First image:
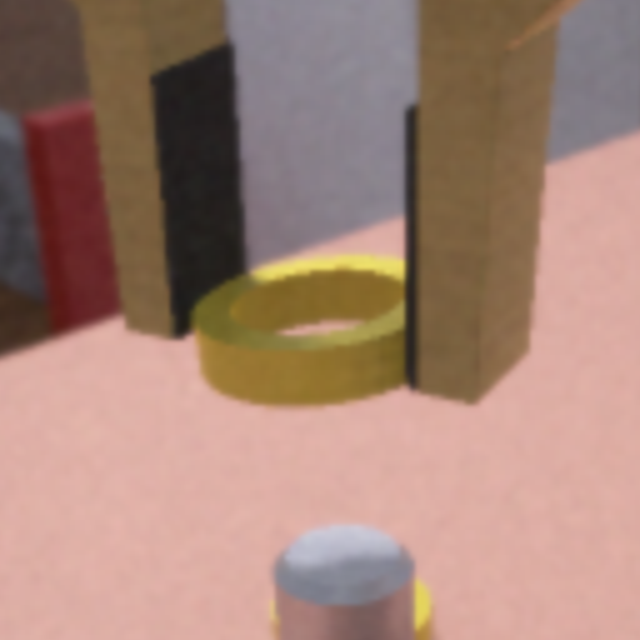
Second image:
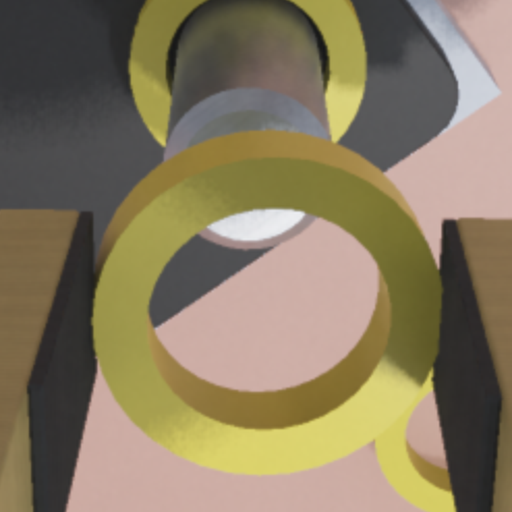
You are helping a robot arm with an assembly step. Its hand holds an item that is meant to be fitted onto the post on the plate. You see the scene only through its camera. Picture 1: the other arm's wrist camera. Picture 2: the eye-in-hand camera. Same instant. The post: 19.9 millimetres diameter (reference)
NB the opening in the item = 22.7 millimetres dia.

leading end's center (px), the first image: [325, 355]
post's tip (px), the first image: [342, 554]
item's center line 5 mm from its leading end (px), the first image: [320, 319]
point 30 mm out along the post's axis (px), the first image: [332, 358]
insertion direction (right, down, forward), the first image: [0.05, 0.87, 0.50]
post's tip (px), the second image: [249, 176]
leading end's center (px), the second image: [262, 288]
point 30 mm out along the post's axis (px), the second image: [250, 286]
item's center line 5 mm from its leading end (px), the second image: [266, 310]
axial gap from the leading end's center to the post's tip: 30.2 mm
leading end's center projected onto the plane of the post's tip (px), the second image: [259, 177]
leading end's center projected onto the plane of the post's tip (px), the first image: [335, 552]
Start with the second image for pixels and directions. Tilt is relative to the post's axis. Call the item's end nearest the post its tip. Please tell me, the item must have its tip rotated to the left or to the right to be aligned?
To the right.
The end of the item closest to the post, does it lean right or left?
It leans left.
